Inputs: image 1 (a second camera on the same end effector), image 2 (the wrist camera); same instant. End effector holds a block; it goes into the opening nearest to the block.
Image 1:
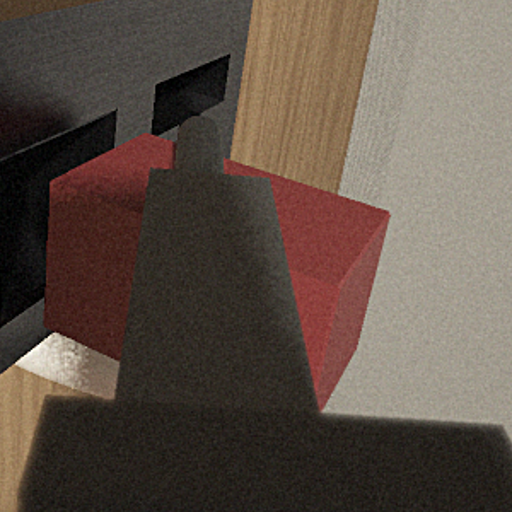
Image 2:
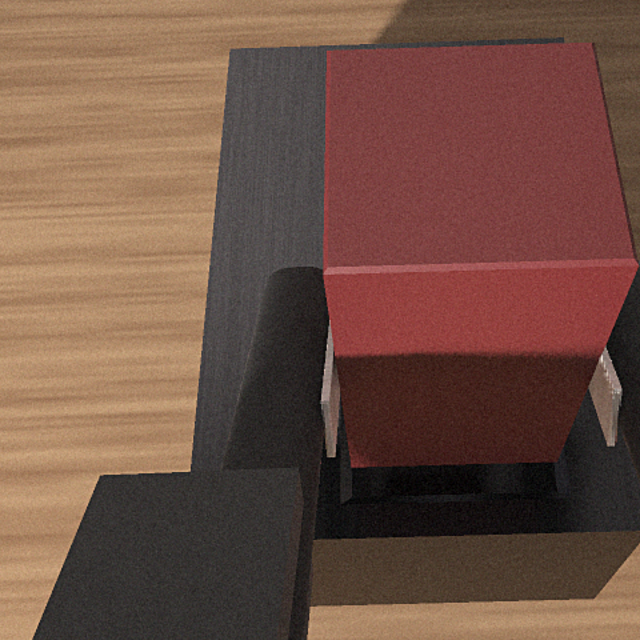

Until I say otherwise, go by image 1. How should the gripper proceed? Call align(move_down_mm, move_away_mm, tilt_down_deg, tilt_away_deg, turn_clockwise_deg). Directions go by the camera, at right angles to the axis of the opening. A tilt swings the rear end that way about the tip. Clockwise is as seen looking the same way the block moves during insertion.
align(0.5, 0.3, 0, 0, 0)
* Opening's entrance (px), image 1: [60, 213]
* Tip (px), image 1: [94, 224]
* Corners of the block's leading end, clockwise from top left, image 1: [50, 181], [141, 134], [129, 257], [43, 322]
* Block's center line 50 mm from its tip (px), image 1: [291, 300]
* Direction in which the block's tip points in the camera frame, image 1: [-0.89, -0.28, 0.36]
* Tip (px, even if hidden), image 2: [448, 374]
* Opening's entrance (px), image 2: [449, 396]
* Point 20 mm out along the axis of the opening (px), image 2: [453, 348]
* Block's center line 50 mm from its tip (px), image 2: [463, 210]
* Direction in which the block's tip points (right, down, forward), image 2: [0.02, 0.49, 0.87]
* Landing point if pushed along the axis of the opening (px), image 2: [446, 396]
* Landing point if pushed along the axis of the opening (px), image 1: [60, 211]
